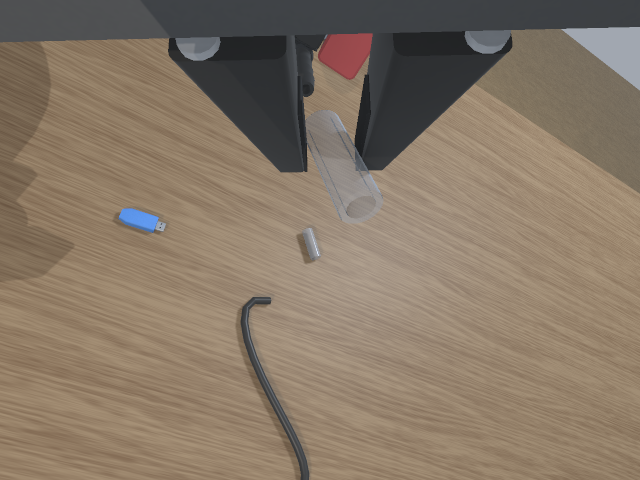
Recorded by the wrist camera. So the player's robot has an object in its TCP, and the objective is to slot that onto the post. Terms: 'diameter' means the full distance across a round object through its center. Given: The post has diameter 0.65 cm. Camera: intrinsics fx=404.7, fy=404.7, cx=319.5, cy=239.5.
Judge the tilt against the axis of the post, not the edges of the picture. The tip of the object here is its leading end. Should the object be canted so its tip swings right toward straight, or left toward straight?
Right
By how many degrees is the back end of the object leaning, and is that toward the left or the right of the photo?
11°, toward the right.
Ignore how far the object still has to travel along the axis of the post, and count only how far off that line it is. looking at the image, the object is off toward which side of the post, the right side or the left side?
the right side
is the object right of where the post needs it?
yes
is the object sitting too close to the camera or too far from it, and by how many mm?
too close to the camera, 3.1 mm
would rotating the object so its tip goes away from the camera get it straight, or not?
yes
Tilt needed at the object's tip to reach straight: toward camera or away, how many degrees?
Away, 7°
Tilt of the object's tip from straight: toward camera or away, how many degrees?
Toward, 7°
